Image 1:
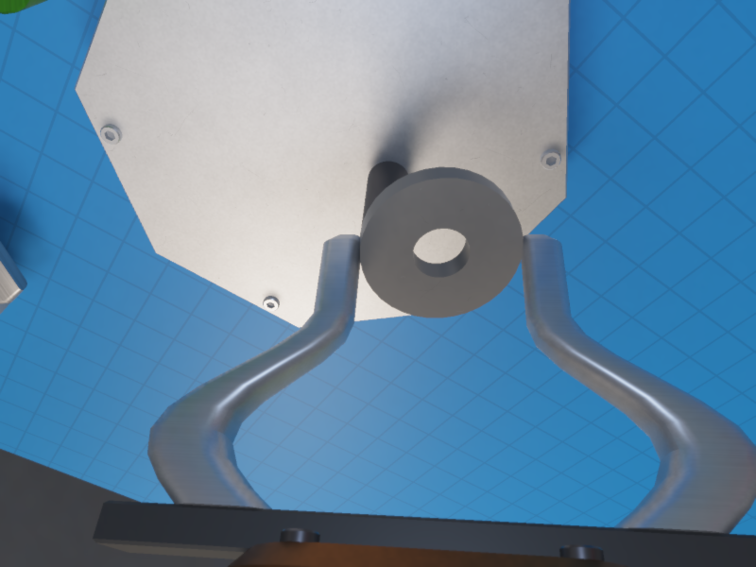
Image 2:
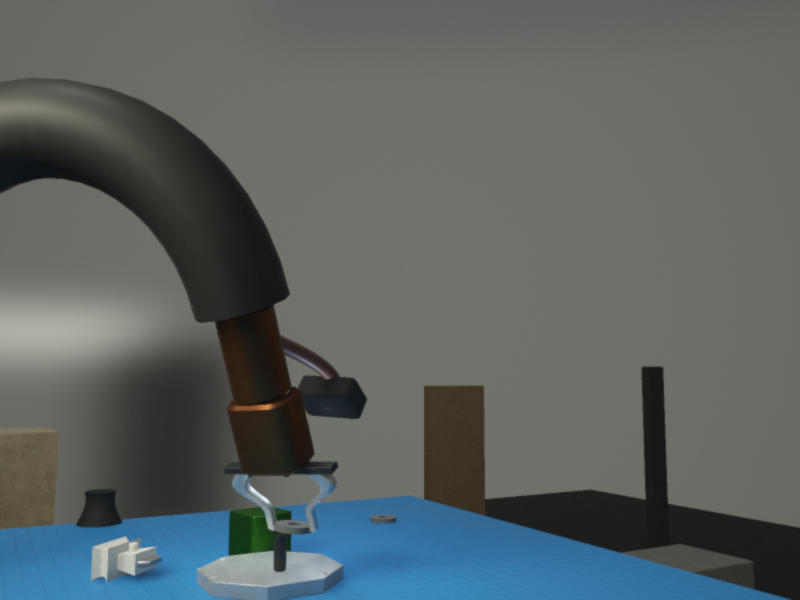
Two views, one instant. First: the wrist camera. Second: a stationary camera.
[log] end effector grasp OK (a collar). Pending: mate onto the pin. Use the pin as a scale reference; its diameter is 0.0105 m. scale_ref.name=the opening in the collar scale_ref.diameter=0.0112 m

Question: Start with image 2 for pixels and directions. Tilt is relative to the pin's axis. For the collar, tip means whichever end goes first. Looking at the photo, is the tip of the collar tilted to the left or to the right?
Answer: To the left.
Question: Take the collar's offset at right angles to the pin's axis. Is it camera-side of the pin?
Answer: Yes.
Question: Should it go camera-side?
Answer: No.
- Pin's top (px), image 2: (280, 534)
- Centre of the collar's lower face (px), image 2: (293, 530)
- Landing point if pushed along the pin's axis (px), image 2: (293, 535)
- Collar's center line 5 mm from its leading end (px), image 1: (441, 253)
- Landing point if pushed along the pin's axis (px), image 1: (437, 230)
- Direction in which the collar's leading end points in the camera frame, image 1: [-0.03, -0.57, 0.82]
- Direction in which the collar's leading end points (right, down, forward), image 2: [-0.09, 0.99, -0.11]
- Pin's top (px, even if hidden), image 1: (384, 240)
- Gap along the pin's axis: 3.9 mm
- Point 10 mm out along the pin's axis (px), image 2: (280, 522)
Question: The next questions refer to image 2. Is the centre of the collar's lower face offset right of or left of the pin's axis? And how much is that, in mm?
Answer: Right, 10.8 mm
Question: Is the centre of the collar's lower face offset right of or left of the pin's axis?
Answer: Right
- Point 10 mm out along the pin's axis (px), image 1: (382, 268)
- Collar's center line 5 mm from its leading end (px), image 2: (294, 524)
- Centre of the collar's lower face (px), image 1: (438, 240)
